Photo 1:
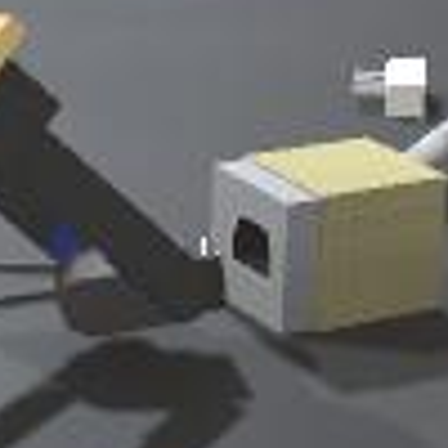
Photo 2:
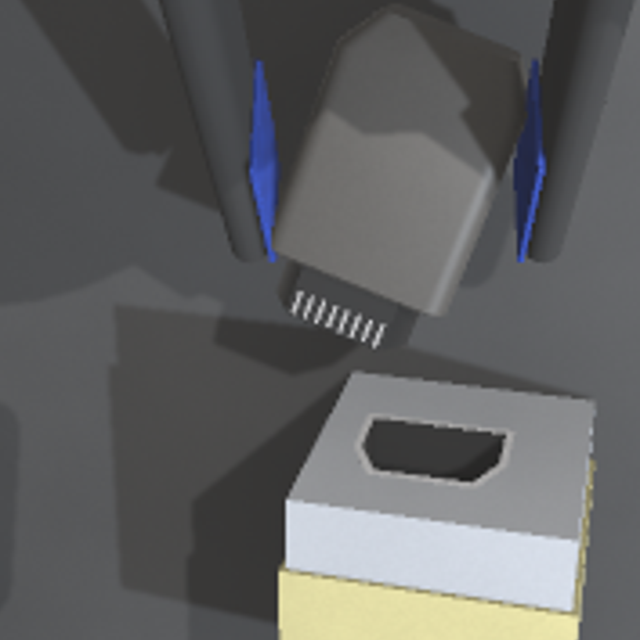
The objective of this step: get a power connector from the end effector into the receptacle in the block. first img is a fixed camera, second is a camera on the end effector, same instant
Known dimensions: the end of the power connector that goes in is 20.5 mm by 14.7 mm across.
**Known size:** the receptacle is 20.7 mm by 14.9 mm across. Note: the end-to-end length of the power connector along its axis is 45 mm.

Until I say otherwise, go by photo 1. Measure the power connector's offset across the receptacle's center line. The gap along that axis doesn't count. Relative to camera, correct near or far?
Far
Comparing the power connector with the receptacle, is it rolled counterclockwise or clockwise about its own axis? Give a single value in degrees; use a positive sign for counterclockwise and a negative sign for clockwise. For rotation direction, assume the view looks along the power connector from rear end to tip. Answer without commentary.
2
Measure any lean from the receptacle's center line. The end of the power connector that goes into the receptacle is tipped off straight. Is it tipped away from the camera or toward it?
toward
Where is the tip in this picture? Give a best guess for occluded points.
(217, 271)
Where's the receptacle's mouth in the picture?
(252, 245)
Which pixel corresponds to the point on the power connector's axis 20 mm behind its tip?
(147, 282)
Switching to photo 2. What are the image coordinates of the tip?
(342, 316)
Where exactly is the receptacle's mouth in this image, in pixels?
(431, 450)
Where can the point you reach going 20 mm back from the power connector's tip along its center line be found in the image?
(390, 193)
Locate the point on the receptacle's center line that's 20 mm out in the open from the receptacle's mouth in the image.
(436, 329)
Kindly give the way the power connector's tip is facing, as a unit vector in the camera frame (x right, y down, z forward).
[-0.35, 0.89, 0.27]
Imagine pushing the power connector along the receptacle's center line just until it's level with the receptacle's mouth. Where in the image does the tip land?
(340, 438)
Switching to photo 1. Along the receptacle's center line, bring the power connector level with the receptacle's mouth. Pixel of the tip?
(278, 260)
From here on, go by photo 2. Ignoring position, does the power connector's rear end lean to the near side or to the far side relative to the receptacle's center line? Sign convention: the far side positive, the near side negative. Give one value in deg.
3
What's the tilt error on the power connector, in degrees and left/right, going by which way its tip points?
19° left
